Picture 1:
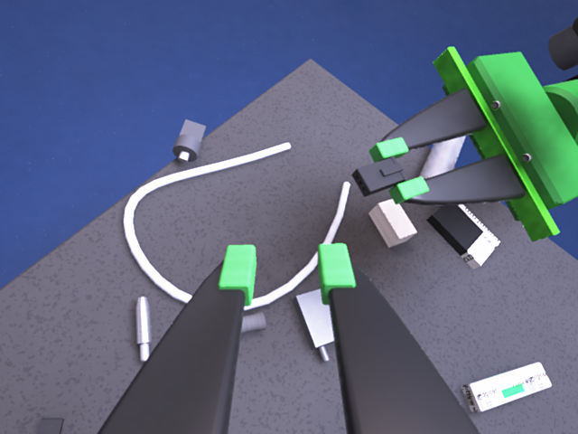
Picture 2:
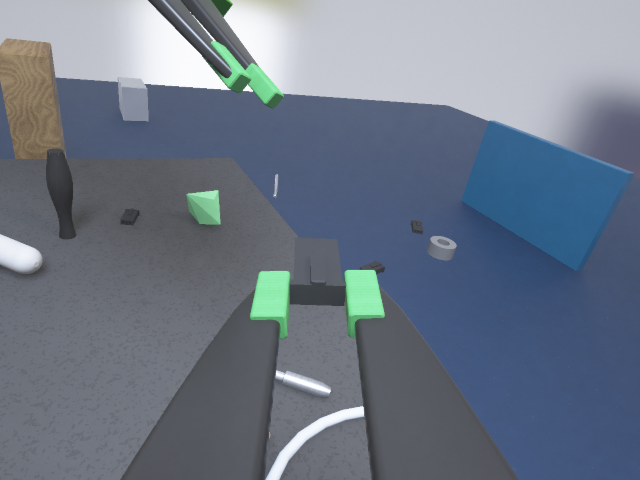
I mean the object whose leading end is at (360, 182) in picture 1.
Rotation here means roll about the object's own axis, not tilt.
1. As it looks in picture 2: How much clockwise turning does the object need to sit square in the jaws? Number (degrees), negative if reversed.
-4
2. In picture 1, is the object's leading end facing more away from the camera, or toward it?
toward
